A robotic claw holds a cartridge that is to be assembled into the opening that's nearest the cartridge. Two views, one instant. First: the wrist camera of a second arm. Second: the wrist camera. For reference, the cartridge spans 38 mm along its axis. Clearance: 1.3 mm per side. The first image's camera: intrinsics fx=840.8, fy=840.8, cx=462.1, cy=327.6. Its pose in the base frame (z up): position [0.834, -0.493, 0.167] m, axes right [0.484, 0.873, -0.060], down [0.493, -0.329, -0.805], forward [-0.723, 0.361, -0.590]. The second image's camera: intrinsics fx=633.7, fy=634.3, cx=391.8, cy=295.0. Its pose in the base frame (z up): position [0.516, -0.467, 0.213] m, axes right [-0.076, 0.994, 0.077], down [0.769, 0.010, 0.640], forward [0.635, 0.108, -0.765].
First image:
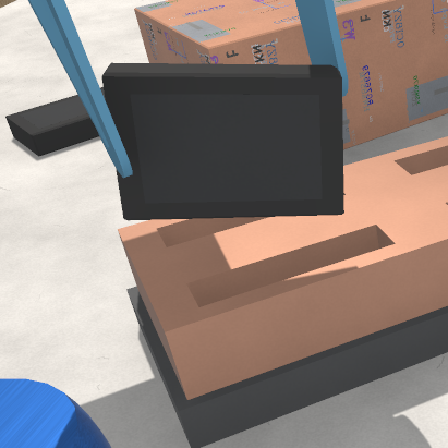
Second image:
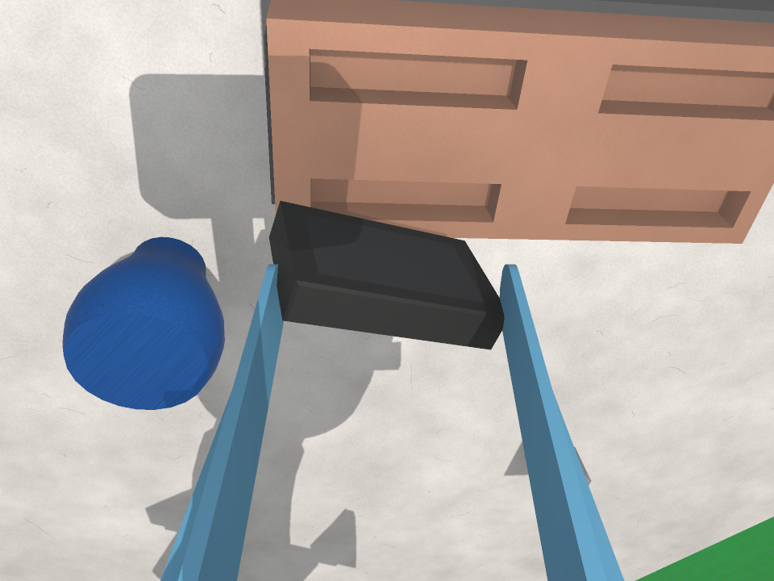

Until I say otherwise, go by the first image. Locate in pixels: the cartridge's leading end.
[237, 210]
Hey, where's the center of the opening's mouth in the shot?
[293, 263]
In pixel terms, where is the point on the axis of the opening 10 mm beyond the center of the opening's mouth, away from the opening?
[287, 233]
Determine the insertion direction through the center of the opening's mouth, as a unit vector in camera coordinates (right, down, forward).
[0.06, 0.81, 0.59]
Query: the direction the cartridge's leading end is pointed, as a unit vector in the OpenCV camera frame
[-0.06, 0.87, 0.49]
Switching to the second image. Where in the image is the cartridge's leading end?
[370, 237]
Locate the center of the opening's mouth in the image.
[405, 201]
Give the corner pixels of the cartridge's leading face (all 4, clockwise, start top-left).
[281, 202], [460, 240], [447, 268], [272, 234]
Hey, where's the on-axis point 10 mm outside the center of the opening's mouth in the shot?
[408, 218]
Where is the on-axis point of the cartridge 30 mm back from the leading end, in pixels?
[395, 299]
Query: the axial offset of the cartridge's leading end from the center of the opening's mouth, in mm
21 mm
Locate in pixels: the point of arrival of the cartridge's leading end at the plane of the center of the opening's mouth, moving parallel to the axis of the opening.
[367, 199]
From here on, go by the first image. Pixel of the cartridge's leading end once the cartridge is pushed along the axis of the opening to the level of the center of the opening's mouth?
[253, 275]
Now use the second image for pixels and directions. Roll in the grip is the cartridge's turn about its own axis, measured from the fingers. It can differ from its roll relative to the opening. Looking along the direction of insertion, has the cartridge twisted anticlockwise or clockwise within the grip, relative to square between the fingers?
clockwise
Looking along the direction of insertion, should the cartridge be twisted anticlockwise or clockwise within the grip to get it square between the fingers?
anticlockwise
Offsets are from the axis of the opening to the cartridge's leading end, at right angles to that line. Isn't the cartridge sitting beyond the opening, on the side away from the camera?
No
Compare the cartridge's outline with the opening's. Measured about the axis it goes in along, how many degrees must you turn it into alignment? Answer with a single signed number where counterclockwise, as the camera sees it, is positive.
+17 degrees
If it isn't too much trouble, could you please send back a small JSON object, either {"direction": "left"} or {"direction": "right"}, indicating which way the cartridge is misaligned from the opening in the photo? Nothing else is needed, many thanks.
{"direction": "left"}
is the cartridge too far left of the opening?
yes
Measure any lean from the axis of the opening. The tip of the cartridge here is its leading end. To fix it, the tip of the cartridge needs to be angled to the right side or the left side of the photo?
It needs to be angled to the right side.
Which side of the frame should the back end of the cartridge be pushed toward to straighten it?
Left
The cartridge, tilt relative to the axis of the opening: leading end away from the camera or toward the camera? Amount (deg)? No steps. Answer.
Away, 1°
